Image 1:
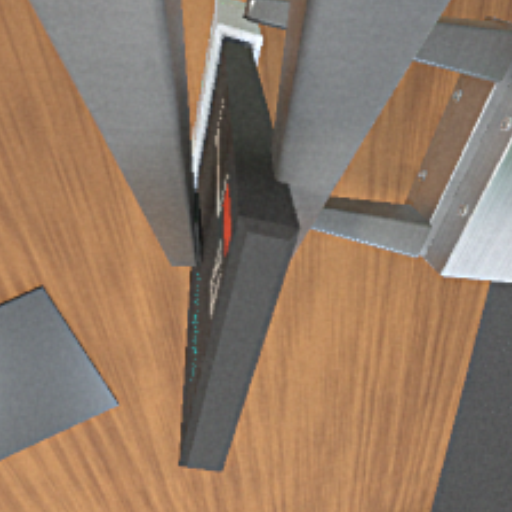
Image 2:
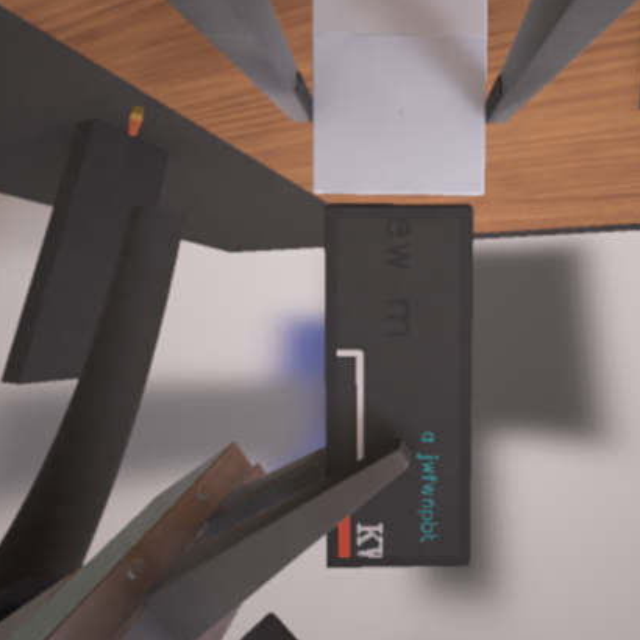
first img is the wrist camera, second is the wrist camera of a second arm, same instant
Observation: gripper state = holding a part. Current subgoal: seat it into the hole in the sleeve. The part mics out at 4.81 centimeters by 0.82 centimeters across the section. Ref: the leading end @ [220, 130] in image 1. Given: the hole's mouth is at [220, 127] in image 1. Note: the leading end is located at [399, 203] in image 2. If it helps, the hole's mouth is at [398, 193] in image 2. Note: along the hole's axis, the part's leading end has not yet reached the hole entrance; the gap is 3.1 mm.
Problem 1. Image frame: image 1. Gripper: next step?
It's lined up and straight, so slide it straight in.

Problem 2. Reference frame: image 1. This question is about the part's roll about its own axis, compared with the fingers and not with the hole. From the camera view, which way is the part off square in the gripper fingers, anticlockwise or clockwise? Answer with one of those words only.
clockwise

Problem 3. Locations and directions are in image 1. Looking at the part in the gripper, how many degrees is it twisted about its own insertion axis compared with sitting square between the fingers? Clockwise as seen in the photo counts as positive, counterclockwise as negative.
11°
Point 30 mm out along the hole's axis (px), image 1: [221, 158]
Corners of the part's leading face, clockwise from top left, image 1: [227, 46], [246, 51], [214, 201], [199, 198]
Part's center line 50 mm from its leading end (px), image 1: [222, 191]
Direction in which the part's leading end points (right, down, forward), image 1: [-0.04, -0.67, 0.74]
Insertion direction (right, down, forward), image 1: [-0.03, -0.66, 0.75]
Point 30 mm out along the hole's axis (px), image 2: [397, 283]
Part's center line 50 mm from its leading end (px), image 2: [398, 351]
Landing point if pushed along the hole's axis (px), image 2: [399, 193]
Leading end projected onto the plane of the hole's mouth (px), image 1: [220, 127]
